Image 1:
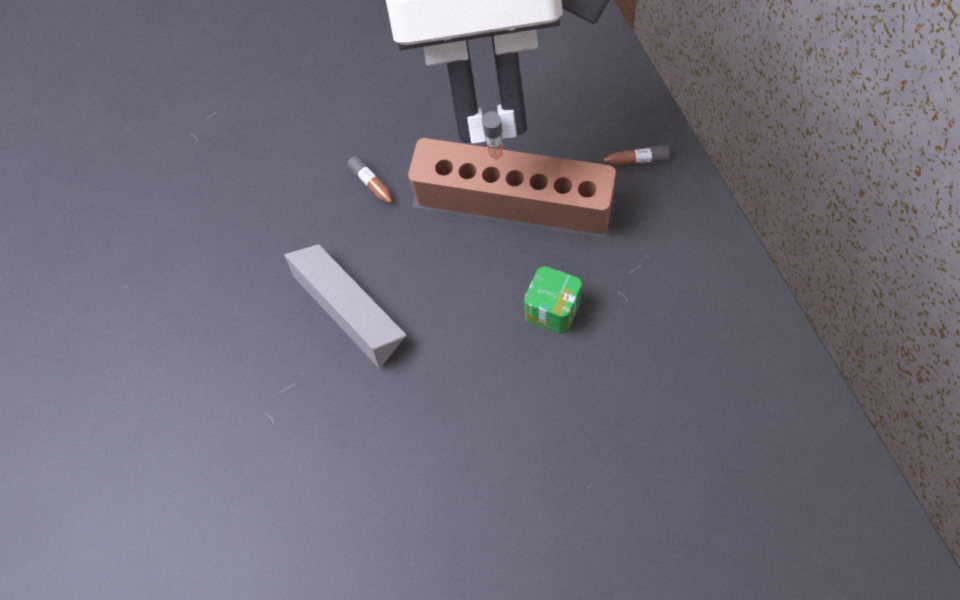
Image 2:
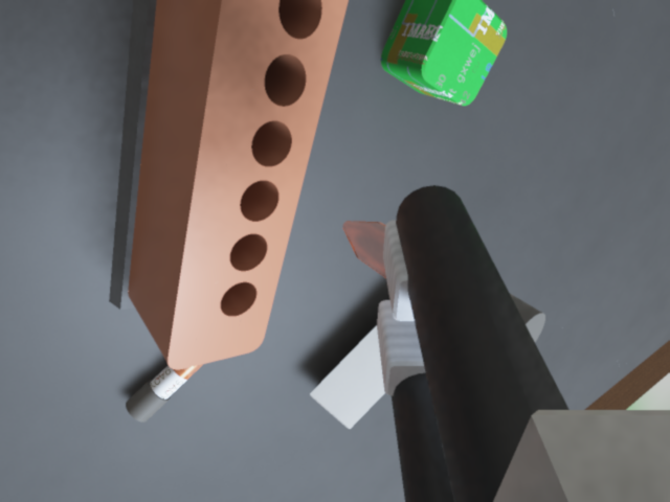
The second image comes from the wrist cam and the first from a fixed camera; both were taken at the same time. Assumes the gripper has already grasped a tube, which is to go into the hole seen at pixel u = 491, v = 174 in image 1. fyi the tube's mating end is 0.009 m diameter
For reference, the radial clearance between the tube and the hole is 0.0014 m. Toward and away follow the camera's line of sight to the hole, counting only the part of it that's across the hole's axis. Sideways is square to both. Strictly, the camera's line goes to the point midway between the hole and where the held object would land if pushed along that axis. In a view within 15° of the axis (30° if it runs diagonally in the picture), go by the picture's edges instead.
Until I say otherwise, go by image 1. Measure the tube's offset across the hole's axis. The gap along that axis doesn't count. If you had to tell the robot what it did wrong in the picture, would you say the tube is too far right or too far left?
I'd say it's too far right.
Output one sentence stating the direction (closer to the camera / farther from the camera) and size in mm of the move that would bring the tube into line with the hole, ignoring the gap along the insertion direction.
Move it 5 mm farther from the camera.
